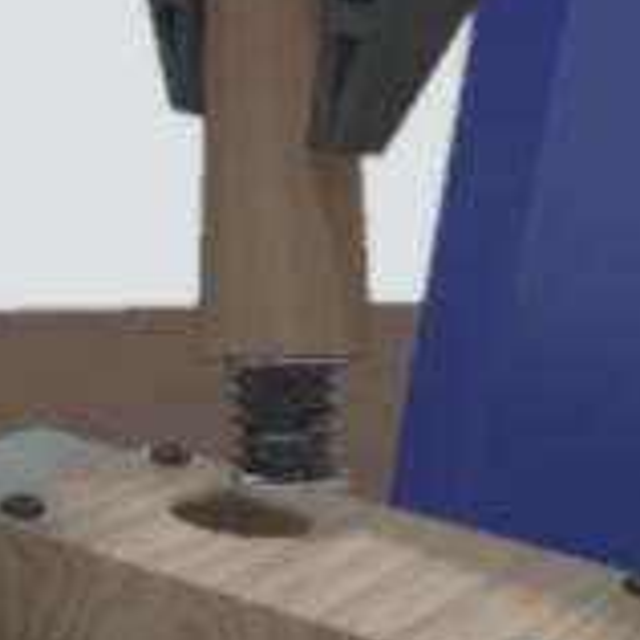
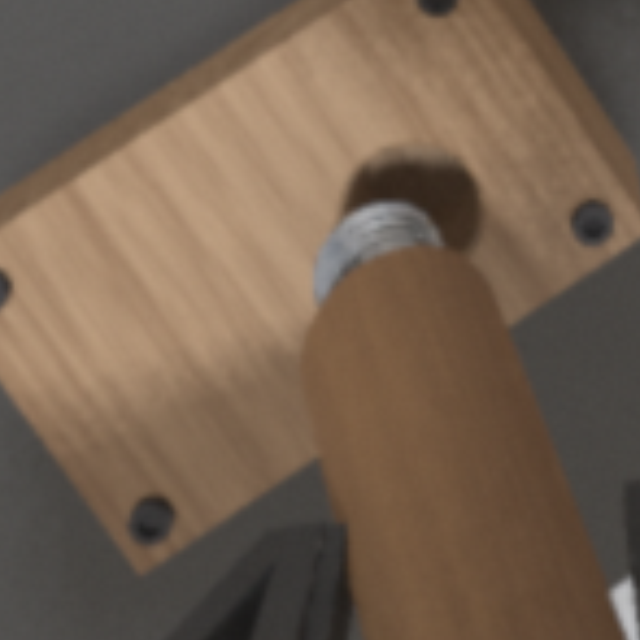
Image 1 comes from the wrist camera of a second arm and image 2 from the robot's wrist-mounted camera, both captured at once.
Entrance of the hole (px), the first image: (239, 514)
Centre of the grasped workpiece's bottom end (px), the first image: (285, 489)
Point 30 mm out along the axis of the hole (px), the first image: (274, 276)
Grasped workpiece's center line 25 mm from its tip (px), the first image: (282, 285)
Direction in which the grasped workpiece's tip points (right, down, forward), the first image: [0.02, 1.00, 0.08]
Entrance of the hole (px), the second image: (412, 214)
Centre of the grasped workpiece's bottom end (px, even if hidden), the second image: (377, 264)
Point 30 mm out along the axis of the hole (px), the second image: (384, 379)
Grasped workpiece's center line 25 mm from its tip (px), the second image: (420, 399)
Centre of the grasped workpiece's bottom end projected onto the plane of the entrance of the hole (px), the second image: (381, 243)
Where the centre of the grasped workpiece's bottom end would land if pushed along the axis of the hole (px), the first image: (279, 523)

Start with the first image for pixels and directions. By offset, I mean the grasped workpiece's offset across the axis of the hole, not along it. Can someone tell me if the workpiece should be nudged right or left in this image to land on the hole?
It should be nudged left.

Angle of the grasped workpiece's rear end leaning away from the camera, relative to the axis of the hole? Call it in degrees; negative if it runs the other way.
14

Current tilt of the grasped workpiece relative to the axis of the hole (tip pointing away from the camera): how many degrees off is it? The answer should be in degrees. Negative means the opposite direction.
-14

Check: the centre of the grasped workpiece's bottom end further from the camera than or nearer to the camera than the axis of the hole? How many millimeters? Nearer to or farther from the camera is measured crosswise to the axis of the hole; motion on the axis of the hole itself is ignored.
1.4 mm nearer

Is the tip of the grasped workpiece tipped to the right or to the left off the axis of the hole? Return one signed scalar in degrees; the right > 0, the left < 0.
9

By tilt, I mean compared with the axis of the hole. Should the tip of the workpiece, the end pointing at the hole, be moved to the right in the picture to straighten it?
No

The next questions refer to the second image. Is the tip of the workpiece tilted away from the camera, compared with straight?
Yes

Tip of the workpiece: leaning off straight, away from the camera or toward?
Away
